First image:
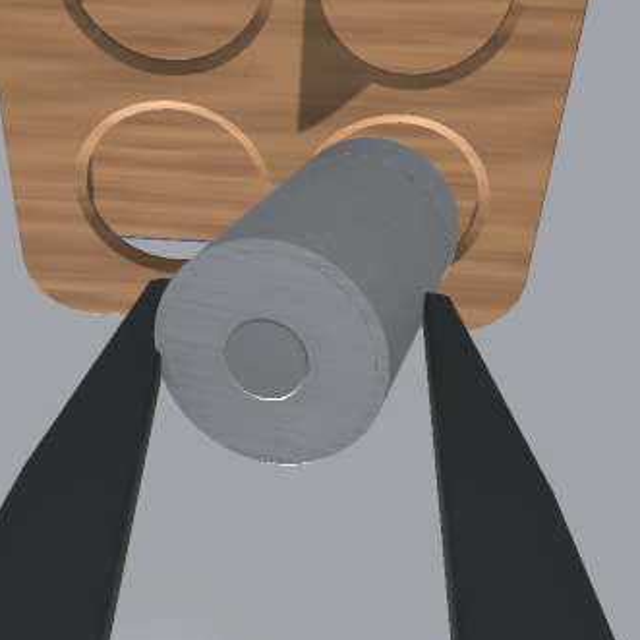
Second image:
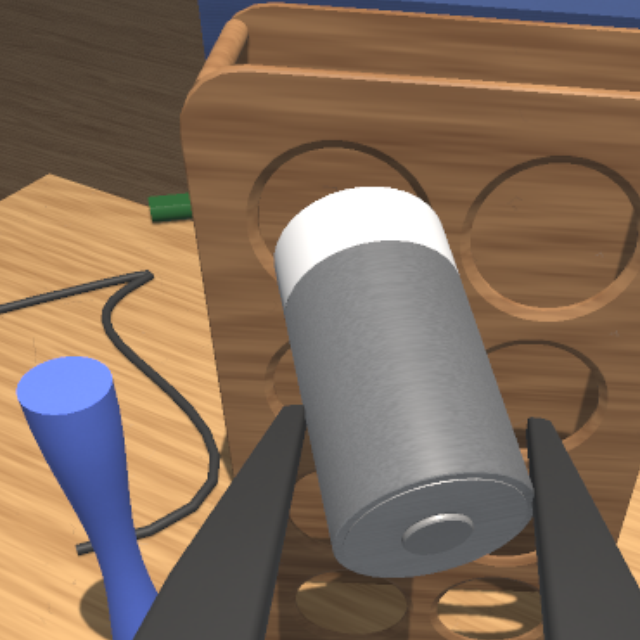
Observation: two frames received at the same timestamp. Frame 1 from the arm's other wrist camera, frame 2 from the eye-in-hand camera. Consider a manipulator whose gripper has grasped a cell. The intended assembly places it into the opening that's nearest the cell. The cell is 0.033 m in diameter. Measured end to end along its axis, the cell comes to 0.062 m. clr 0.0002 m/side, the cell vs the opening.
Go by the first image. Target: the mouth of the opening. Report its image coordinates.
(392, 204)
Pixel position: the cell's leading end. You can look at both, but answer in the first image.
(371, 225)
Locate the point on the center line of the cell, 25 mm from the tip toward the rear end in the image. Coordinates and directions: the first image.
(337, 269)
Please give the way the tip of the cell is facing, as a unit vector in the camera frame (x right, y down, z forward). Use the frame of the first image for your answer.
[0.26, -0.40, 0.88]
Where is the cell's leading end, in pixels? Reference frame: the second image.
(360, 254)
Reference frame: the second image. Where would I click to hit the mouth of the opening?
(341, 231)
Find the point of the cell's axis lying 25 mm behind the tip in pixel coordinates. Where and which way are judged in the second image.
(388, 354)
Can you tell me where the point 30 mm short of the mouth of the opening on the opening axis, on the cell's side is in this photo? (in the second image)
(324, 321)
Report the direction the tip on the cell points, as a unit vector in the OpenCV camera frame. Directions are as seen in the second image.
[-0.25, -0.83, 0.50]
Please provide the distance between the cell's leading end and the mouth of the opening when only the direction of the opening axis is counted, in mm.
7.9
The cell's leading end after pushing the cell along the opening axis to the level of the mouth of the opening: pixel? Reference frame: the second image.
(363, 232)
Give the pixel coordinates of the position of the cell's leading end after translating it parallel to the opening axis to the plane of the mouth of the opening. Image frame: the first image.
(370, 203)
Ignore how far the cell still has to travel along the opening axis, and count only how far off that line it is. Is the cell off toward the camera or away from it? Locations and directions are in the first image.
toward
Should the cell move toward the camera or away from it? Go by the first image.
away
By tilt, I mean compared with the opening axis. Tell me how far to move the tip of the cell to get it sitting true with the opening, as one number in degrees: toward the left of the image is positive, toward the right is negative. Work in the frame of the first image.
14°
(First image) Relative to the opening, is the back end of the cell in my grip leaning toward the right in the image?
No
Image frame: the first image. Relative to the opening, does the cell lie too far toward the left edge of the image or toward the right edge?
It lies too far toward the left edge.
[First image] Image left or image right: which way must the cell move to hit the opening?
Image right
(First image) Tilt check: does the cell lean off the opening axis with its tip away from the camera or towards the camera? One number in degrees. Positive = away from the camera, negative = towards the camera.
+15
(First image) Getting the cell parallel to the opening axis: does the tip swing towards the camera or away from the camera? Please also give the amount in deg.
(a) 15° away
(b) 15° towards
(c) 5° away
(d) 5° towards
b
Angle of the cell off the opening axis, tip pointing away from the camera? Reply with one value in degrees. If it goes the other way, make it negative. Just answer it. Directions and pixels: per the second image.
-10
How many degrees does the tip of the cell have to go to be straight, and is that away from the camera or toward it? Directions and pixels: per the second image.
10°, away from the camera
